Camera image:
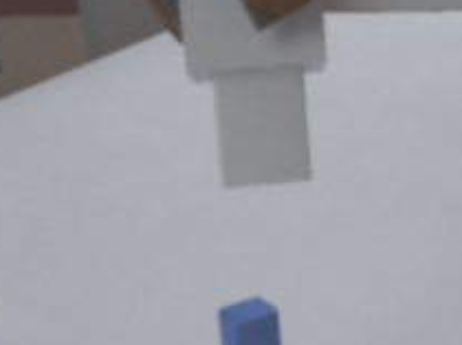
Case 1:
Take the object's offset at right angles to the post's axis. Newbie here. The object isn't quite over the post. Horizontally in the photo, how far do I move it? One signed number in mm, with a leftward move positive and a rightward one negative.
+7 mm
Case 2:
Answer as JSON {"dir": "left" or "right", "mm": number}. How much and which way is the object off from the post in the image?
{"dir": "right", "mm": 7}
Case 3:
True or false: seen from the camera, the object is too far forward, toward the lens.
False
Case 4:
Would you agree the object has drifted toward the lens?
No
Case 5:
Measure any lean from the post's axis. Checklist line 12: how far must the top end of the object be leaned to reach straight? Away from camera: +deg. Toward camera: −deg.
-18.2°
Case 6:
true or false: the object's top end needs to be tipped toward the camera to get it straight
true
